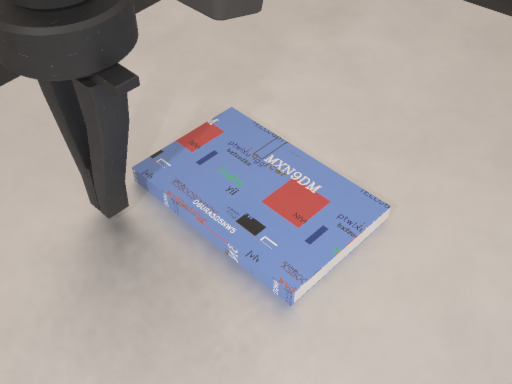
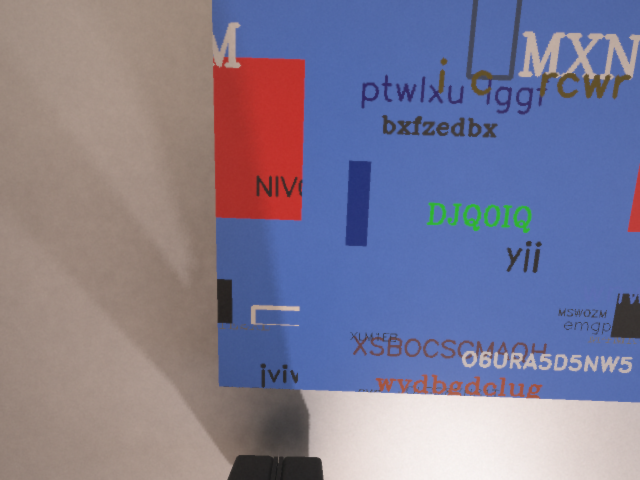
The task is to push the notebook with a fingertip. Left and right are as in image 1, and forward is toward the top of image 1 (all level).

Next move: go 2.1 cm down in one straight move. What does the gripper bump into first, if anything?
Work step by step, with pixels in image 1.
Path of the gripper's tip: (109, 203) to (115, 226)
Height above the table: 0.8 cm to -1.4 cm
After 0.9 cm, a finger hits the table at (102, 220).
Answer: The table
